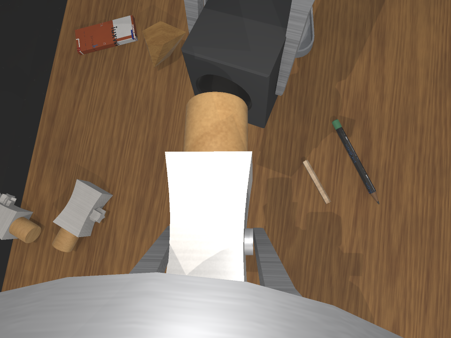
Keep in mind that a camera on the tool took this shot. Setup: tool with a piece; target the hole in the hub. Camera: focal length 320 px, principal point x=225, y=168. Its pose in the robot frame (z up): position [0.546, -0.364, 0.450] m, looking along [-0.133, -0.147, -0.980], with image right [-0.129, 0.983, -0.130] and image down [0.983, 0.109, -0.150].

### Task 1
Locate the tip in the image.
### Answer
x=217, y=106

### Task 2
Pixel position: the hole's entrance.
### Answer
x=223, y=94

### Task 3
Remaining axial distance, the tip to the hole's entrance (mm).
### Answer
19.4 mm

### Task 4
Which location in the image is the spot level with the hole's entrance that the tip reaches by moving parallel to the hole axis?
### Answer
x=233, y=72

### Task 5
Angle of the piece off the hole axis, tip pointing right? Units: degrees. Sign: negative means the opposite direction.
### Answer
-20.9

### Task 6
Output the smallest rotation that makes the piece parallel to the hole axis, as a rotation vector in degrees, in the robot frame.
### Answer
[3, -4, -20]

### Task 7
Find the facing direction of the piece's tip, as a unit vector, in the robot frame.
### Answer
[-0.98, -0.12, -0.12]

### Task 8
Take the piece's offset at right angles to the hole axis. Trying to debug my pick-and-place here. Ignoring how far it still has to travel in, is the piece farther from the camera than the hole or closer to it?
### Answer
Closer

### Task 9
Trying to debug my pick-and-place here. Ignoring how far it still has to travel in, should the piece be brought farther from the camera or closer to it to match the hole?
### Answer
Farther

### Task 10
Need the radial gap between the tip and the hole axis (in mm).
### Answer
23.7 mm
